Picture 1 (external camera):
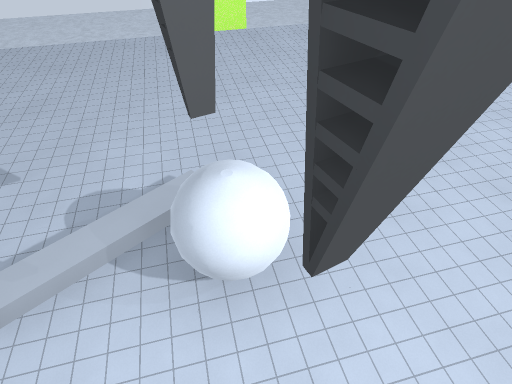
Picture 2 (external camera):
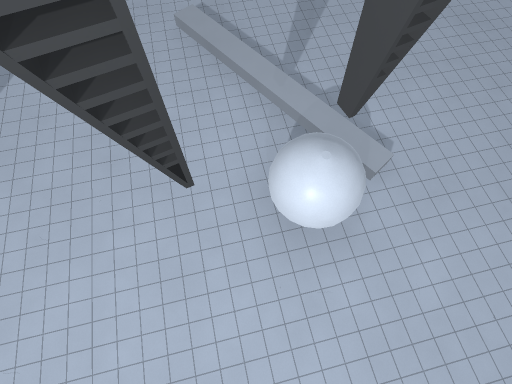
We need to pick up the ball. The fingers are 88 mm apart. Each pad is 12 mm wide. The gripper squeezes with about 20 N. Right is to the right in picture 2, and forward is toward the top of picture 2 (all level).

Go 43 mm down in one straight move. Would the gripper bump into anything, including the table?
Yes.
